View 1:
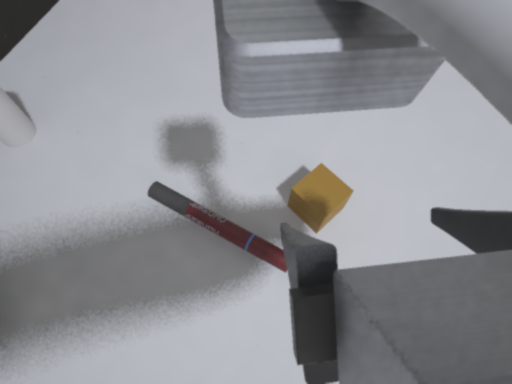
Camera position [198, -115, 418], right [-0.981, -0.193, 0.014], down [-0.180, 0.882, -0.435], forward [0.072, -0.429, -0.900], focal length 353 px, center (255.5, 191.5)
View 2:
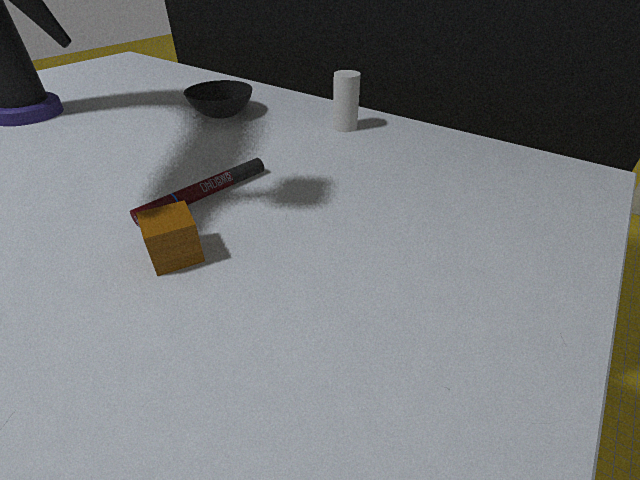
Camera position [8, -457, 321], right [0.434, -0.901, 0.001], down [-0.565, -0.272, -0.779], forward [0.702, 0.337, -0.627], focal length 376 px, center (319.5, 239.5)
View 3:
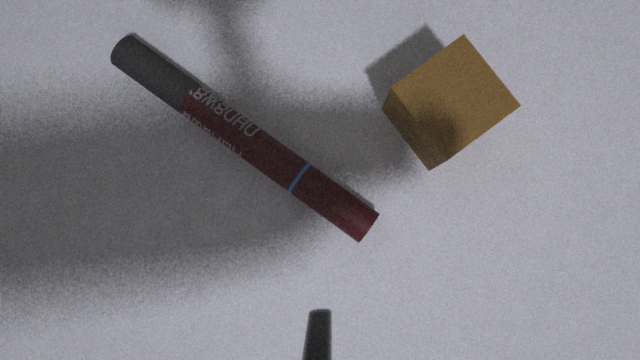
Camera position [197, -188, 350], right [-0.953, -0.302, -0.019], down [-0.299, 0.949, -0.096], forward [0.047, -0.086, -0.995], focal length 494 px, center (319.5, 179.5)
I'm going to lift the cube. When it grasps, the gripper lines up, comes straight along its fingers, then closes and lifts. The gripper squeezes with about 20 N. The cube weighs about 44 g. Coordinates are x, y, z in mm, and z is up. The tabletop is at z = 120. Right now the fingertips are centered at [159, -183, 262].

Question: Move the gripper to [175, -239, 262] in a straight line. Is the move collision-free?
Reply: Yes.
